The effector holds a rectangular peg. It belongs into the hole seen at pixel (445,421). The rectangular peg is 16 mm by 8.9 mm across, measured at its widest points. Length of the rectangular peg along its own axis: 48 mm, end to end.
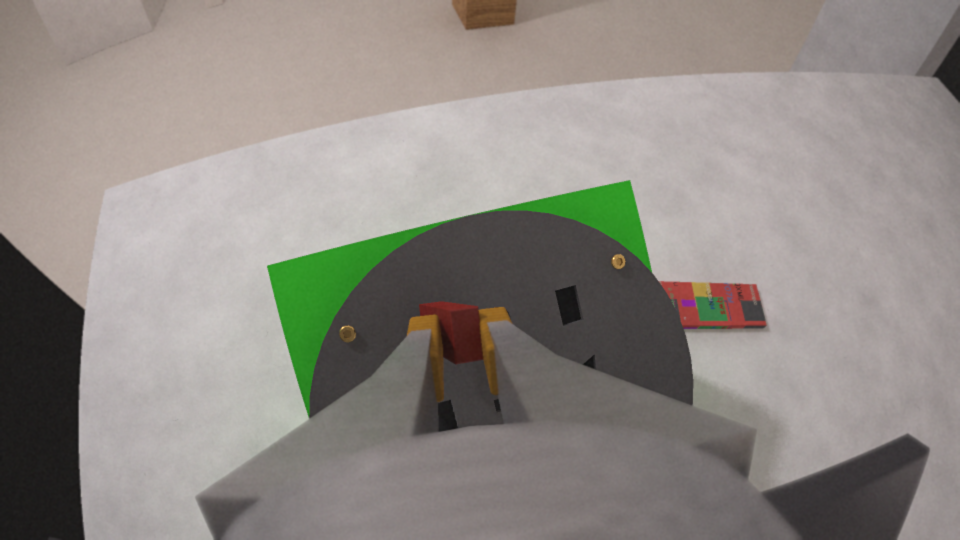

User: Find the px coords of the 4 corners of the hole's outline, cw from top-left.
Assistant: [429, 405], [450, 400], [460, 435], [439, 441]
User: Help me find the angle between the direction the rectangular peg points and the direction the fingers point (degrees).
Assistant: 19 degrees
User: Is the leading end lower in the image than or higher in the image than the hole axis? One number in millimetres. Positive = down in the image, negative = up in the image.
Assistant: -41
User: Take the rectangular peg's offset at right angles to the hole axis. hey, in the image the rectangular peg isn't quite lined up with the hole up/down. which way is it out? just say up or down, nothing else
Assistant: up
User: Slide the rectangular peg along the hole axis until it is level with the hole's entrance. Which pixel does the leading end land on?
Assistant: [430, 321]
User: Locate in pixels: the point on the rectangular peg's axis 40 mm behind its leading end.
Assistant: [459, 332]
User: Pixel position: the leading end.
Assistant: [432, 323]
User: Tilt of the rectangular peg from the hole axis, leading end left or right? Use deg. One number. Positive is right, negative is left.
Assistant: -6
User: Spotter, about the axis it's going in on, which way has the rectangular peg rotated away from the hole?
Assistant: Clockwise
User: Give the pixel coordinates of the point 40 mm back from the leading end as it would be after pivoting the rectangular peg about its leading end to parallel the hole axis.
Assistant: [445, 335]
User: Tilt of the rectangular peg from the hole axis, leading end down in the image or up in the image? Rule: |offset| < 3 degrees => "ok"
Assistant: ok
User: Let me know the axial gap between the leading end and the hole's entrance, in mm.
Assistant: 8 mm
